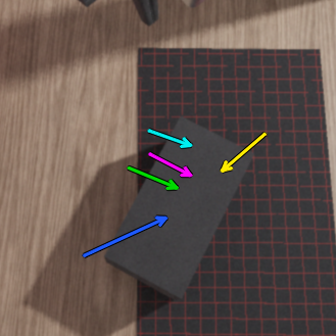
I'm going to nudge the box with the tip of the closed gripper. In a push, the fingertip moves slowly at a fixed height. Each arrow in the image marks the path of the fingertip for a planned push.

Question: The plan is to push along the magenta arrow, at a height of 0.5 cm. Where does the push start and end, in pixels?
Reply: From [150, 154] to [190, 175]

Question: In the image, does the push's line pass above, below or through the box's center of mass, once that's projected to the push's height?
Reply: Above it

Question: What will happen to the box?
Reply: It slides, and turns clockwise by about 20° (seen from above).
